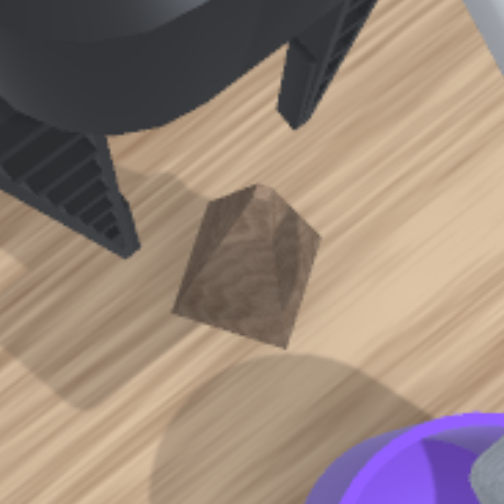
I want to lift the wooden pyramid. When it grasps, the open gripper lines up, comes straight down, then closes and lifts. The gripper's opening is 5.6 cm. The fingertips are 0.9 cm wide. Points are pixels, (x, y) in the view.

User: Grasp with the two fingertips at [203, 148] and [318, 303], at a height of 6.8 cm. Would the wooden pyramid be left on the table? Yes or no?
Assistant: No
